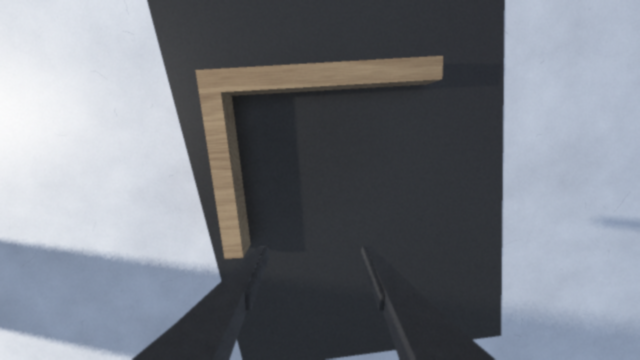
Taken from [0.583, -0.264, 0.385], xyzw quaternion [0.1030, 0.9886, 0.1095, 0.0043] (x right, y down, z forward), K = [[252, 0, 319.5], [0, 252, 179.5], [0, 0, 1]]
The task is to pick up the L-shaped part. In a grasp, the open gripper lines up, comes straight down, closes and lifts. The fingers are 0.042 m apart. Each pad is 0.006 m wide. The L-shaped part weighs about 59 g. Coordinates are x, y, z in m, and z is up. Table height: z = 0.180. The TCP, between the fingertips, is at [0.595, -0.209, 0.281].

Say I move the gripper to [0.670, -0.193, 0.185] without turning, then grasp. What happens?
It's held firmly, and lifts cleanly.

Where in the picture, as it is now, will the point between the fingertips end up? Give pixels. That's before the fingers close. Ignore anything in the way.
[233, 229]

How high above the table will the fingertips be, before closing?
0.005 m

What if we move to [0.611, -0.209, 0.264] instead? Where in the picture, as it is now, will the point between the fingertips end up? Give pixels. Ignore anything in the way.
[285, 241]

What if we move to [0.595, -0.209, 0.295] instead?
[315, 269]
